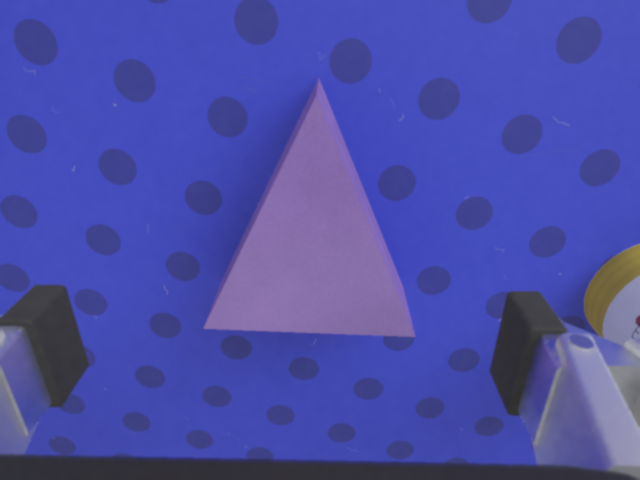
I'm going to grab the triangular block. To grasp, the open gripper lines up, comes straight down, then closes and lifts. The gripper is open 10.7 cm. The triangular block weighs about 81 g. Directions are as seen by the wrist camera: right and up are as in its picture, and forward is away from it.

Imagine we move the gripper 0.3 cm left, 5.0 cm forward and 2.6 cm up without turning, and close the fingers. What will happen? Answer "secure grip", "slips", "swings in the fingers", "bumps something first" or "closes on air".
secure grip

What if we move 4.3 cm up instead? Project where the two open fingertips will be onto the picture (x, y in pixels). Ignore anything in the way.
(79, 159) and (497, 163)

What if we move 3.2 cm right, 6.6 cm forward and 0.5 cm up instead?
(246, 284) and (515, 287)
